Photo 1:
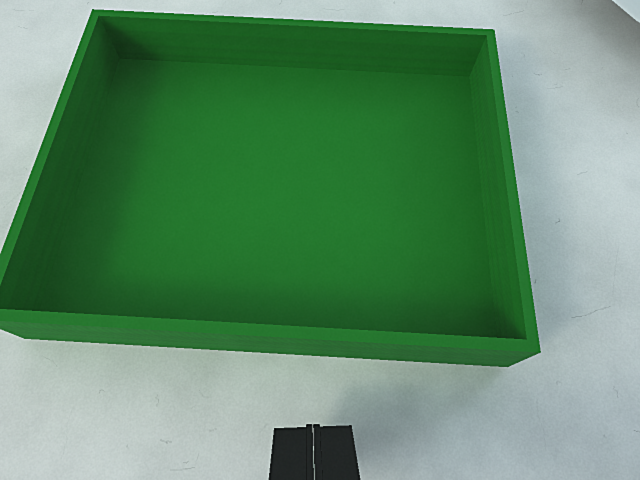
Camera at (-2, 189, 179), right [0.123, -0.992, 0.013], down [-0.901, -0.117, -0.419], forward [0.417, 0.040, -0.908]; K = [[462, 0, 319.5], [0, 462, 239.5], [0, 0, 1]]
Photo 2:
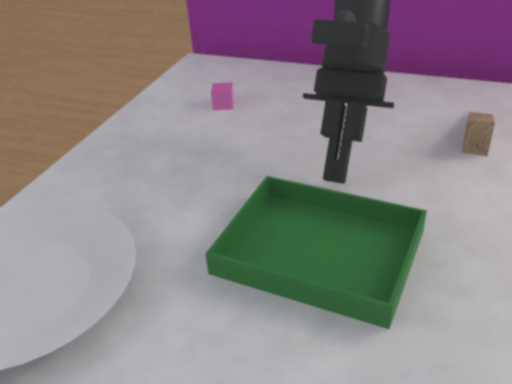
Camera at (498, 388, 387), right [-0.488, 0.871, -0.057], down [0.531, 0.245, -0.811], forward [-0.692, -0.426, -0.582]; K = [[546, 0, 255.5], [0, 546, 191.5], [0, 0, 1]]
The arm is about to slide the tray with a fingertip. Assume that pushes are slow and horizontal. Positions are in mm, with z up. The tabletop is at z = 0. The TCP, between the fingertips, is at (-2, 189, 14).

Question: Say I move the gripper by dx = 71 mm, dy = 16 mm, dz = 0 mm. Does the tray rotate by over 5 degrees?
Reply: No

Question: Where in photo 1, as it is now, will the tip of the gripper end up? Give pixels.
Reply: (297, 247)

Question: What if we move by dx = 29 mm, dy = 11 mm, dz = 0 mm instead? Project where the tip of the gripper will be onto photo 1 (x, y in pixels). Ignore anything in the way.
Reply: (293, 359)

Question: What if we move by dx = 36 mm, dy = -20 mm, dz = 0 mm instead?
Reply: (384, 349)

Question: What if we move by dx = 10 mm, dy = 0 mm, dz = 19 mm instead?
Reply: (317, 416)

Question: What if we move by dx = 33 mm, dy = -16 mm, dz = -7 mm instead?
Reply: (368, 361)

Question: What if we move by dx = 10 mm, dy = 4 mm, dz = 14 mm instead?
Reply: (303, 416)
